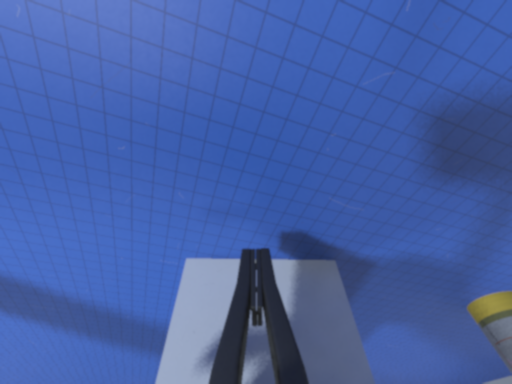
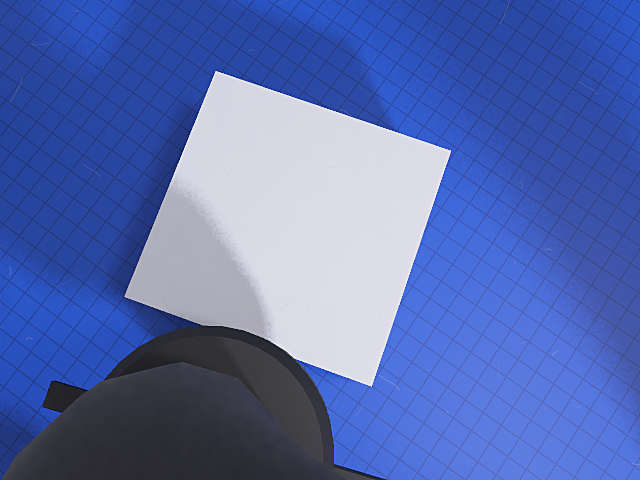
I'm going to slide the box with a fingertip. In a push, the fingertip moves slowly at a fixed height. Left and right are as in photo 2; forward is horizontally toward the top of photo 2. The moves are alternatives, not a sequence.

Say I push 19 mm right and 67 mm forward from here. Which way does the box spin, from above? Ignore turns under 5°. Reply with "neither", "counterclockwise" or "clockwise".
neither

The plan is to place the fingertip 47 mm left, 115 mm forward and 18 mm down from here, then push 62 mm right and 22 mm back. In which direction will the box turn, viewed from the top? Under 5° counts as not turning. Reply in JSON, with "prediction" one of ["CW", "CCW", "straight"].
{"prediction": "straight"}

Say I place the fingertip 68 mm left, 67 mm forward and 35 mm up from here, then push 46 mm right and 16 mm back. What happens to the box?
It slides, and turns counterclockwise by about 15° (seen from above).
